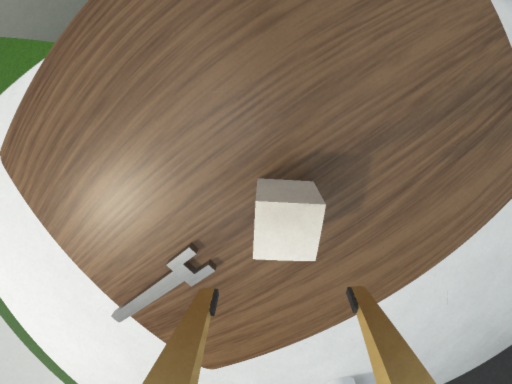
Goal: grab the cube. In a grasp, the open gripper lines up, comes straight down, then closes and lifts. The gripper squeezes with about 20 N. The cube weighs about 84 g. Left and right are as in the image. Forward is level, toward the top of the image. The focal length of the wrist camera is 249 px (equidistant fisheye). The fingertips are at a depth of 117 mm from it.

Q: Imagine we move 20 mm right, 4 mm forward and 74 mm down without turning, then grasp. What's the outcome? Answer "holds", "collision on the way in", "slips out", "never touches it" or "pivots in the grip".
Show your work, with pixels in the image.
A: Open fingertips: (261, 218) and (346, 217)
Their height above the table: 25 mm
Way in: a finger hits the cube at (260, 234).
Answer: collision on the way in

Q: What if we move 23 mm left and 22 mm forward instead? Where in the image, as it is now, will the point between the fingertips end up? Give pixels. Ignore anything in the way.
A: (235, 256)

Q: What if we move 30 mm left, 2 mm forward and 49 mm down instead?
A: (233, 236)

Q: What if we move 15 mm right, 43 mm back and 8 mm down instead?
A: (301, 330)

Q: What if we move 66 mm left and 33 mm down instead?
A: (175, 250)
